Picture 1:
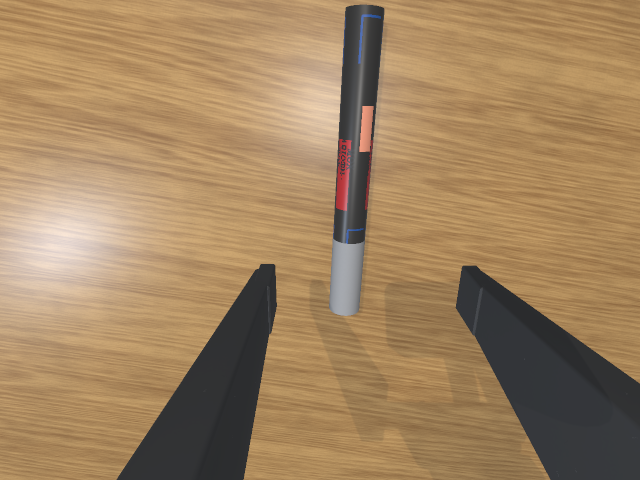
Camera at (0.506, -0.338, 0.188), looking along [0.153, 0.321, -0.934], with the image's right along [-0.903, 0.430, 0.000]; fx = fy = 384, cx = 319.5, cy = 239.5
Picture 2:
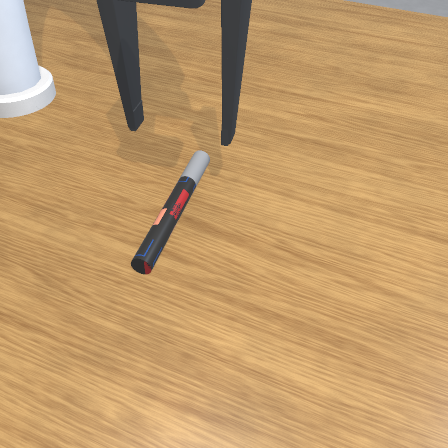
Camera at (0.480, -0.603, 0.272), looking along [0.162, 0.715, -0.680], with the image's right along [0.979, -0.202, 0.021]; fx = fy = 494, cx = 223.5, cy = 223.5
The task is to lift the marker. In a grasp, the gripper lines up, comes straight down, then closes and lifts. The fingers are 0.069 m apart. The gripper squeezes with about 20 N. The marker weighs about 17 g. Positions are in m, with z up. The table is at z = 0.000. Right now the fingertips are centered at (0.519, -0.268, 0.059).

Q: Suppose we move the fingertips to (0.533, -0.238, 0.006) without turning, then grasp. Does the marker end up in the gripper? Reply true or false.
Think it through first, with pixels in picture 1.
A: Open fingertips: (289, 296) and (418, 297)
Their height above the table: 0.006 m
Way in: clear.
The fingers overlap it by 0.010 m from their tips.
Width at the pads: 0.015 m
Once gripped, the pads press on it head-on.
Weight: about 17 g
Center of mass: (353, 179), 0.064 m horizontally from the middle of where it's gripped
The pads can hold that.
Answer: true

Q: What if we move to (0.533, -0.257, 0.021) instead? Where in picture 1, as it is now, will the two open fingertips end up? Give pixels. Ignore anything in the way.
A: (271, 279) and (413, 280)

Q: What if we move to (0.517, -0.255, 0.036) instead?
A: (301, 285) and (456, 286)

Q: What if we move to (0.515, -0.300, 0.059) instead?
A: (244, 208) and (441, 209)

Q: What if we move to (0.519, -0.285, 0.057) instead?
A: (256, 249) and (443, 250)
